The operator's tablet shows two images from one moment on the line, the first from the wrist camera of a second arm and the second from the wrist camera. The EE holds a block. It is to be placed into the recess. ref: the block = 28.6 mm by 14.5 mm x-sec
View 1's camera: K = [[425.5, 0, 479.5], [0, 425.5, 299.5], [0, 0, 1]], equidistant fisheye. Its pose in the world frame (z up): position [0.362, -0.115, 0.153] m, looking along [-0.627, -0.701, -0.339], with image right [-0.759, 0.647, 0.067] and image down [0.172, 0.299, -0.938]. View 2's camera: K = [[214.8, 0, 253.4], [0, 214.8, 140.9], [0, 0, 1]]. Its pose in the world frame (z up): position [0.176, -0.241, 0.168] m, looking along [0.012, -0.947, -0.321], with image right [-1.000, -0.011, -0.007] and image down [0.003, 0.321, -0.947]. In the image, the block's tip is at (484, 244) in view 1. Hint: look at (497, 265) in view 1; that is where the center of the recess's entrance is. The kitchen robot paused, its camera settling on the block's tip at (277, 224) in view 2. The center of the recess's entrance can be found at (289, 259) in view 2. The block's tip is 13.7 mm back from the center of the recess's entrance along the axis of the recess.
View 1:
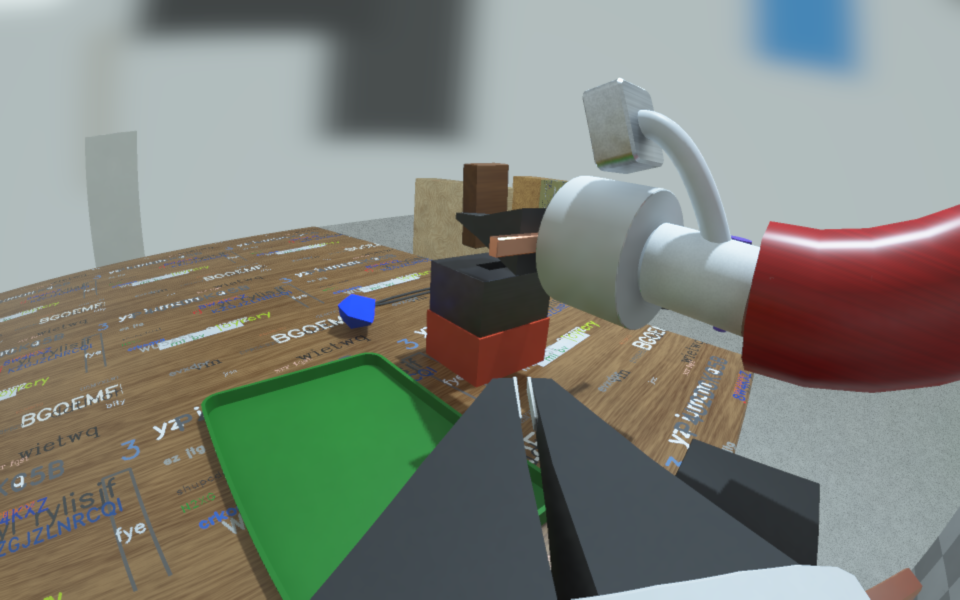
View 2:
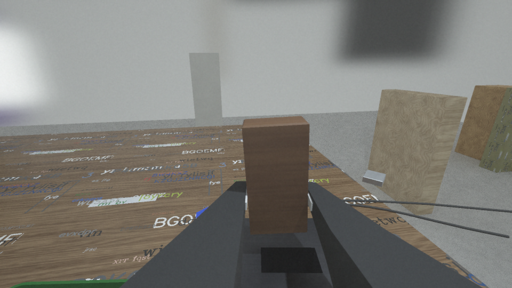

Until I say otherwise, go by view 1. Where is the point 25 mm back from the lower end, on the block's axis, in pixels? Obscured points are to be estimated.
(485, 209)
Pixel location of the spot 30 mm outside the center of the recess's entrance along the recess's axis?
(501, 223)
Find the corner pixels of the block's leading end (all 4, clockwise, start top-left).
(463, 245), (492, 239), (504, 243), (475, 248)
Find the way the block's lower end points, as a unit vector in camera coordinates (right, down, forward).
[-0.02, 0.93, 0.37]
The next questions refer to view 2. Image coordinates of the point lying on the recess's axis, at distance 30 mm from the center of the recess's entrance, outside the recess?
(292, 210)
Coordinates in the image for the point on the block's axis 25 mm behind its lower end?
(276, 183)
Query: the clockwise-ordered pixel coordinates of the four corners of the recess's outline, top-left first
(260, 247), (314, 247), (322, 273), (261, 272)
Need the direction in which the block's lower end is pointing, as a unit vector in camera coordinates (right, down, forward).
[0.06, 0.95, 0.32]
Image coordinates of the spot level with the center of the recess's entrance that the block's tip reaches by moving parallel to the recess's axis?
(276, 244)
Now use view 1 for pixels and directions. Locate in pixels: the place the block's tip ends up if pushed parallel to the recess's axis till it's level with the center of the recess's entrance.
(482, 262)
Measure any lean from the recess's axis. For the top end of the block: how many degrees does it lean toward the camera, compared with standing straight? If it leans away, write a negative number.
+2°
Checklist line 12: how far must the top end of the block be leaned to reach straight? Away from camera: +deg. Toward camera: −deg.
2°
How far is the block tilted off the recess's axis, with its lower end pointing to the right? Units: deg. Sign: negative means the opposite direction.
2
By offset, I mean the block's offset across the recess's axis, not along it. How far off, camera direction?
3 mm too far from the camera.
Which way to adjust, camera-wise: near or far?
Near.
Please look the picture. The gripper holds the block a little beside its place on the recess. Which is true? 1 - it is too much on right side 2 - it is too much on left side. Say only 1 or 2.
2
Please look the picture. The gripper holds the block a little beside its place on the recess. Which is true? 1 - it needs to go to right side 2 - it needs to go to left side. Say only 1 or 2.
1
